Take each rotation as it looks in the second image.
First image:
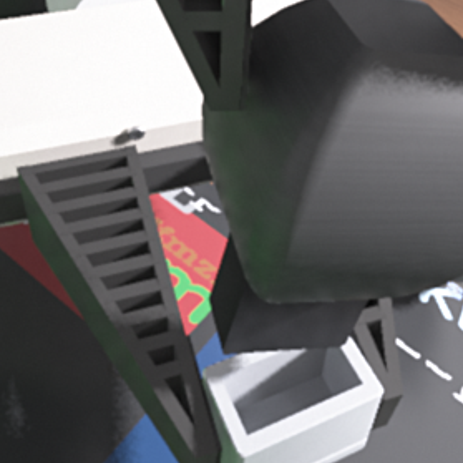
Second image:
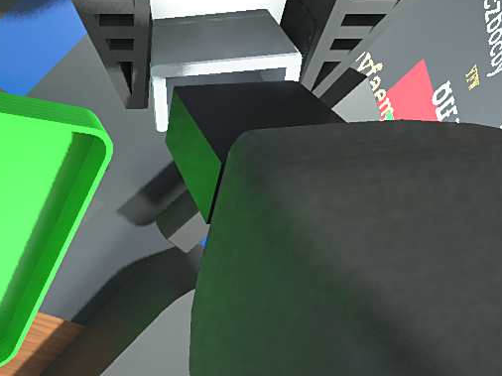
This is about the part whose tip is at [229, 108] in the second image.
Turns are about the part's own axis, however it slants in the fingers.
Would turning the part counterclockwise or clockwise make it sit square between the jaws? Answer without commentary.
Clockwise

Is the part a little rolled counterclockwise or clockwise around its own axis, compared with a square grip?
Counterclockwise
